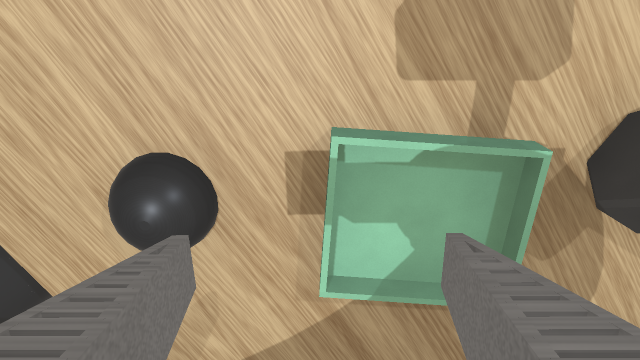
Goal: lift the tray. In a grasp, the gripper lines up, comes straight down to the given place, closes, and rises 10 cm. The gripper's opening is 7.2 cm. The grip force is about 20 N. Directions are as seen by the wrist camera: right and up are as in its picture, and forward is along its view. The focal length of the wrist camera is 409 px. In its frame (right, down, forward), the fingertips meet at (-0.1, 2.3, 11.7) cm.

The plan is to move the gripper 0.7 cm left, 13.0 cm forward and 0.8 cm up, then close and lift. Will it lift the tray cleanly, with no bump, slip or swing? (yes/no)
yes

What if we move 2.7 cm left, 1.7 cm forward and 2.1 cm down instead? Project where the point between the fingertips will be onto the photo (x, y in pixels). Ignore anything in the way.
(233, 315)

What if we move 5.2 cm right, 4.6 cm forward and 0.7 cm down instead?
(448, 256)

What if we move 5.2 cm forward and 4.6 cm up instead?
(317, 125)

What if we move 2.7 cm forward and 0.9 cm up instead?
(317, 220)

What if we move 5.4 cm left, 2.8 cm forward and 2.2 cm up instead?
(165, 183)

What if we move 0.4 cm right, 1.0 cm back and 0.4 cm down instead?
(332, 286)
